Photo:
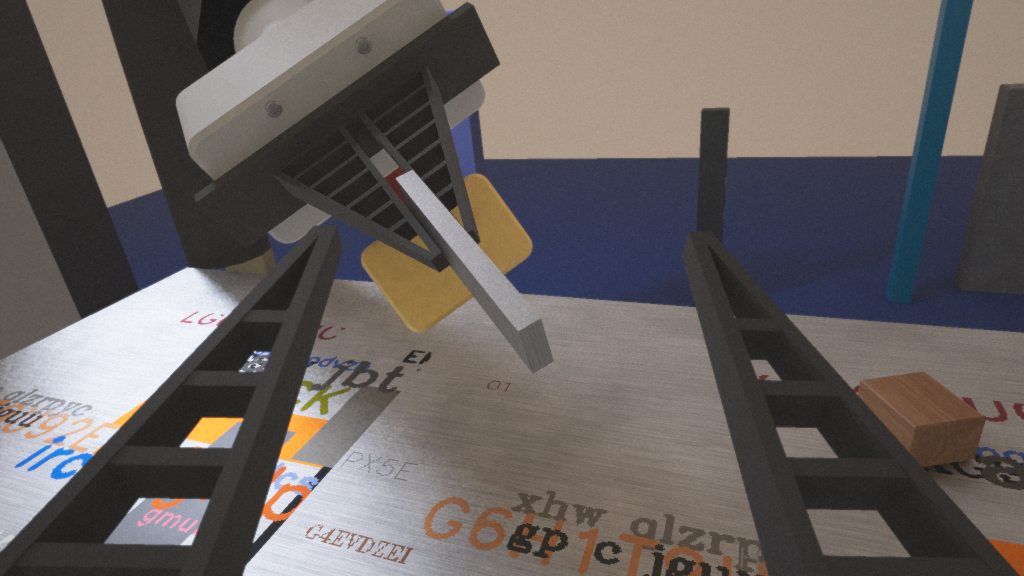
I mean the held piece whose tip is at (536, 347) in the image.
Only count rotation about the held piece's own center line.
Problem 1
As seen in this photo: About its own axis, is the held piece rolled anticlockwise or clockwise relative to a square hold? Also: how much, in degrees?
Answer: clockwise, 10°

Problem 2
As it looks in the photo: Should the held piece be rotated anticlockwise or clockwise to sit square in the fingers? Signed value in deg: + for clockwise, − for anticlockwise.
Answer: -10

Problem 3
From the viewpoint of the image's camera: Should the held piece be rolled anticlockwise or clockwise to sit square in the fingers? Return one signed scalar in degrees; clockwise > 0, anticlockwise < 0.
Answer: -10
